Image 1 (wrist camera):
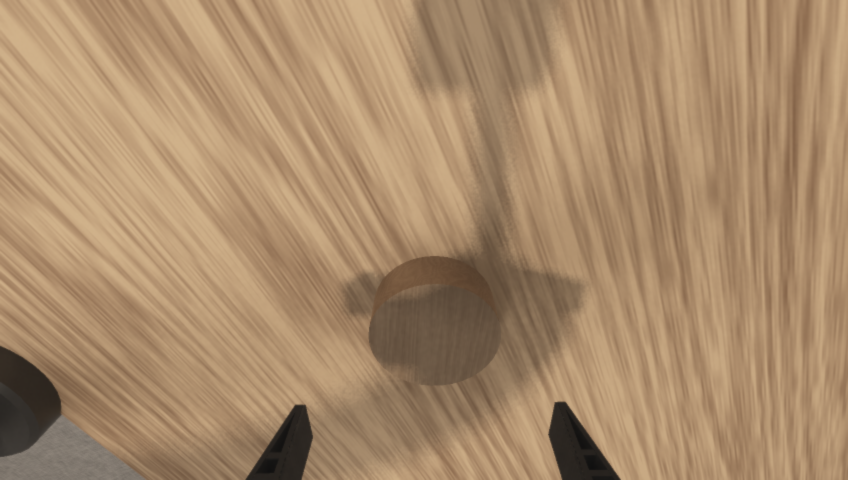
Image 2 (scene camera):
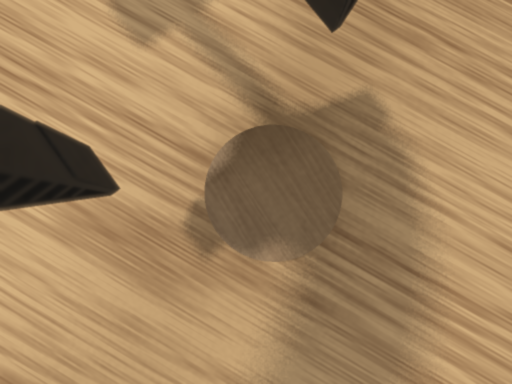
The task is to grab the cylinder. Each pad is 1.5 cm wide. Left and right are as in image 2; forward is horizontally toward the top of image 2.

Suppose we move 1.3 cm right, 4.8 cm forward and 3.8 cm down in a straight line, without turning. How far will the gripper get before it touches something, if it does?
All the way
